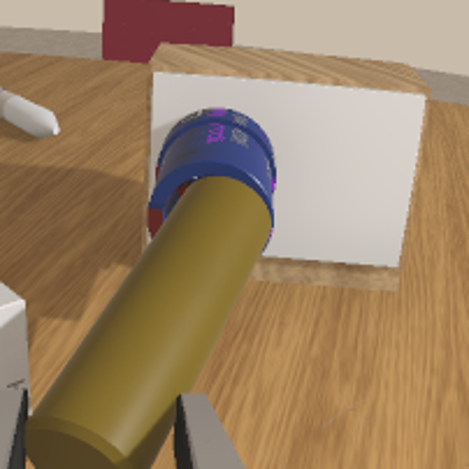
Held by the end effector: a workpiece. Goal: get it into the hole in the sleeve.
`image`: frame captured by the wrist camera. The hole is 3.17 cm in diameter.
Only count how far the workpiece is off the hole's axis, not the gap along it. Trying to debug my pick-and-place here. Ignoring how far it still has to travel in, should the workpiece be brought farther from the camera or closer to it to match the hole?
Farther
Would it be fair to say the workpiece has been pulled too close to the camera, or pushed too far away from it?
pulled
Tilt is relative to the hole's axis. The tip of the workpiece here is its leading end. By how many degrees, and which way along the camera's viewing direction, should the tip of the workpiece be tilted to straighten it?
14° away from the camera
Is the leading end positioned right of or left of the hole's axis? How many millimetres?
right, 5 mm
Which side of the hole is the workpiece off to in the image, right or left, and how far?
Right, 5 mm
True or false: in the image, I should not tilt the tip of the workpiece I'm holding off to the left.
False
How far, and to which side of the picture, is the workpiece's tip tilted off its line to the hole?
16° to the right
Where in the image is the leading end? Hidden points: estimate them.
(227, 213)
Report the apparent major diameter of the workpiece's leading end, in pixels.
83 px
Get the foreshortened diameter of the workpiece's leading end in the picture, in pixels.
63 px
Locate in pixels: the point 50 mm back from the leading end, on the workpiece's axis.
(167, 315)
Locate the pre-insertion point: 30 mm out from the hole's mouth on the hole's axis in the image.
(204, 261)
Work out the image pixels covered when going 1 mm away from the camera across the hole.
2.8
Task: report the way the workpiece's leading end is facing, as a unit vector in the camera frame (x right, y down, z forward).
[0.42, -0.57, 0.70]
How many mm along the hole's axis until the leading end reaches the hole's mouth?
5 mm
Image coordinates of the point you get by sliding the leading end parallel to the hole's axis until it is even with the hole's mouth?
(227, 207)
